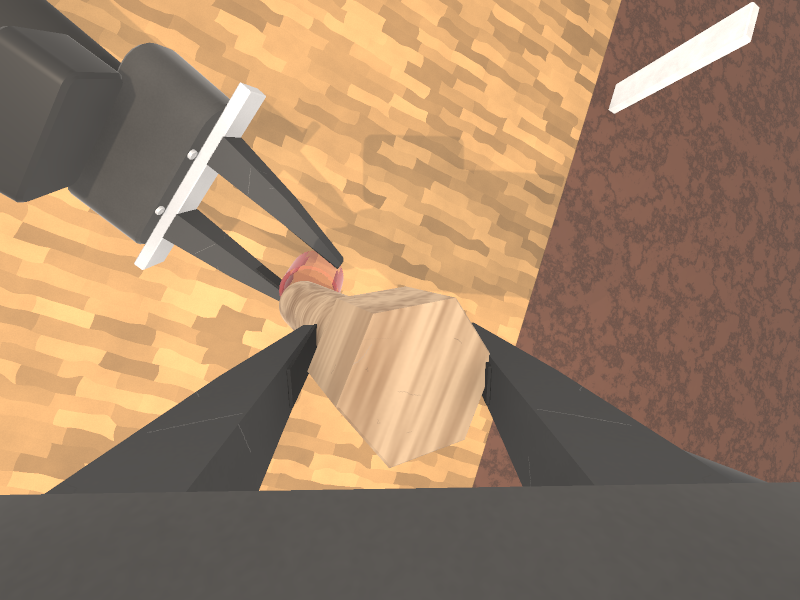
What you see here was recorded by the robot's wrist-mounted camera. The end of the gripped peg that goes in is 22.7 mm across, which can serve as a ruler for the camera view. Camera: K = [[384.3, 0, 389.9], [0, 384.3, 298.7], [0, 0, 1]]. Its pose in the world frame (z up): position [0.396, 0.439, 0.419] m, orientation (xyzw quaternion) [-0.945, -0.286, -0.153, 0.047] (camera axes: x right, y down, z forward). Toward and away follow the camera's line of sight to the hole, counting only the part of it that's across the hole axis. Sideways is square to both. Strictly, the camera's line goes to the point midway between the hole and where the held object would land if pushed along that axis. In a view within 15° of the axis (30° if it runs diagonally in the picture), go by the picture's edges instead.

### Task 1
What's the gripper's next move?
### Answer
Tilt the gripped peg's back end 15.2 degrees left and 25.3 degrees away from the camera, pivoting on its leading end. Then push it straight in.

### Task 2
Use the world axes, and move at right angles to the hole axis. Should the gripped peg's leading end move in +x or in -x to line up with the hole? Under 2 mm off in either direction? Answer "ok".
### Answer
ok

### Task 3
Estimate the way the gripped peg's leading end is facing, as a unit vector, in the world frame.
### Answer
[-0.18, 0.04, -0.98]

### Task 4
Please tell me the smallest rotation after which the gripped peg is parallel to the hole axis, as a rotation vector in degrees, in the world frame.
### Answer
[27, -9, -5]

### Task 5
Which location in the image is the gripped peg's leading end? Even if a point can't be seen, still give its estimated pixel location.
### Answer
(303, 304)

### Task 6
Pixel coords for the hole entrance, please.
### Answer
(308, 294)

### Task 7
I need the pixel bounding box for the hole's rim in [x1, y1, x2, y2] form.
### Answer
[283, 270, 334, 316]

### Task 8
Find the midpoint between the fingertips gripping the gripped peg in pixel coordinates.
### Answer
(388, 337)

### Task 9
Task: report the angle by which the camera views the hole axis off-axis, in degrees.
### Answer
26.3

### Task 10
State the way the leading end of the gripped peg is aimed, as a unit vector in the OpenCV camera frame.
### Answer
[-0.43, -0.13, 0.89]

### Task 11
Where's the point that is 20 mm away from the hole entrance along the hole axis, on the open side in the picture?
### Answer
(300, 311)

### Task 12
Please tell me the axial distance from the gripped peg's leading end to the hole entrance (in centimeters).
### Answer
1.41

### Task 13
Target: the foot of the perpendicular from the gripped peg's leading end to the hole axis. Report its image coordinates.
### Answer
(303, 306)

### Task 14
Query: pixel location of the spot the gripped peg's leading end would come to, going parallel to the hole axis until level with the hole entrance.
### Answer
(308, 292)
